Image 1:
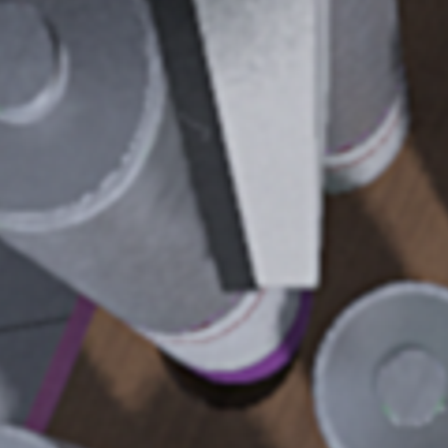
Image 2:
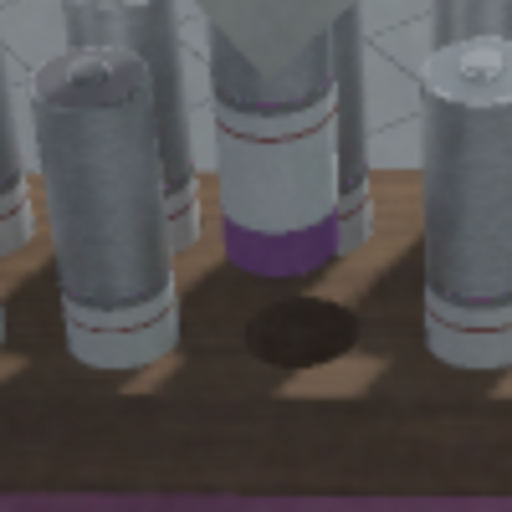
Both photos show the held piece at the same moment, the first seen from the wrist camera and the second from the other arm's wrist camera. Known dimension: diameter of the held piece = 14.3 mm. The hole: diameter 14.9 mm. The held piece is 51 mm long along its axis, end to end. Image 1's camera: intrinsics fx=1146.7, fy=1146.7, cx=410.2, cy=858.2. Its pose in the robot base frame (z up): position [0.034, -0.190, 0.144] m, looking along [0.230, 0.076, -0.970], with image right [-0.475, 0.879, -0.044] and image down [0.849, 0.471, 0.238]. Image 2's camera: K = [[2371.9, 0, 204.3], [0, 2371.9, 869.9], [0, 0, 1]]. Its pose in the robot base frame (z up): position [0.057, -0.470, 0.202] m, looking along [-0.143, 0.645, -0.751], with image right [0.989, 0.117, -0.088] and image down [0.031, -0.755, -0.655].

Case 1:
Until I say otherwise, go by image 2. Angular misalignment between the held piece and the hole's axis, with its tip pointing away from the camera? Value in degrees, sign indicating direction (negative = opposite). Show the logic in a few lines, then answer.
If it were straight, the held piece would be seen about 56° from end-on
It's seen about 55° from end-on
Its rear end leans 56 - 55 = 1° towards the camera, so its tip points away from the camera
Answer: 1
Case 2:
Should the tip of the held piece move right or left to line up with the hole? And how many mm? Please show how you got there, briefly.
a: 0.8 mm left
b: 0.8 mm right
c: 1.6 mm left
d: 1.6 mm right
Tip at (282, 244), hole at (301, 332)
Gap along the axis ≈ 11.6 mm
Pushed straight in, it lands at (287, 321)
Its miss has a component of 13.0 px left
Scale that way ≈ 7.88 px/mm
Offset = 13.0 / 7.88 = 1.6 mm
Answer: d
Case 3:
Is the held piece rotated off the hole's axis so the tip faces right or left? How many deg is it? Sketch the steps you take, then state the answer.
Tip at (282, 244)
20 mm back along its center line: (273, 99)
If it were straight, that would be at (271, 98)
The difference has a component of 2.7 px right
At about 8.53 px/mm, that's 2.7 / 8.53 = 0.3 mm
Its rear end leans asin(0.3 / 20) = 1° that way, so its tip points left
Answer: 1 degree left
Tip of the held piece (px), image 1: (233, 297)
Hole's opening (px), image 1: (228, 332)
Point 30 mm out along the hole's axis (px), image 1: (149, 250)
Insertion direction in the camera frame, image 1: [0.04, -0.24, 0.97]
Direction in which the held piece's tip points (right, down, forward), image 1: [0.06, -0.25, 0.97]
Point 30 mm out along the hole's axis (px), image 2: (286, 121)
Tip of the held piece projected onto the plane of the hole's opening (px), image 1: (256, 325)
